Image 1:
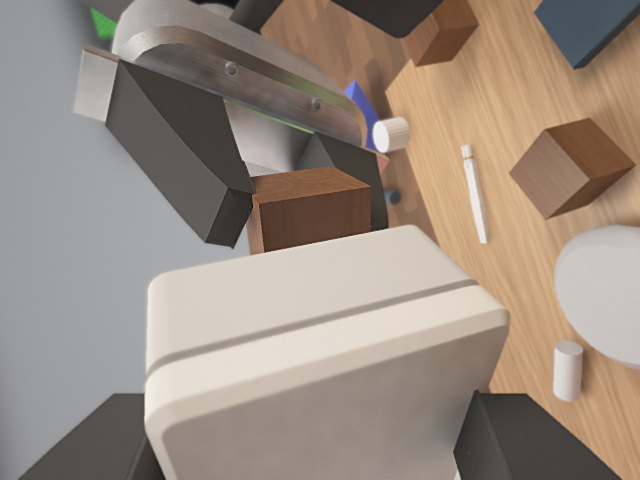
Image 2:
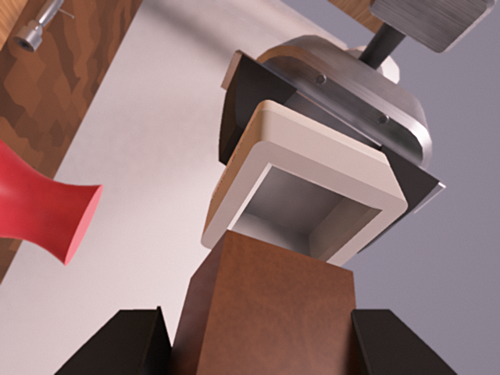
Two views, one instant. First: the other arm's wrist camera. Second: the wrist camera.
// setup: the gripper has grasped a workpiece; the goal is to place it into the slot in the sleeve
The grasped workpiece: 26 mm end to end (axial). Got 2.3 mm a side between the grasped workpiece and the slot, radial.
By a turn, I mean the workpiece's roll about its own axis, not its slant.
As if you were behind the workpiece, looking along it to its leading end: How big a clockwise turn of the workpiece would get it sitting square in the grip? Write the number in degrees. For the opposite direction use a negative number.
-23.7
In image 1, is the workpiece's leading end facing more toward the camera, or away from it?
toward
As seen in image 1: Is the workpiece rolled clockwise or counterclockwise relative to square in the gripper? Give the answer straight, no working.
counterclockwise
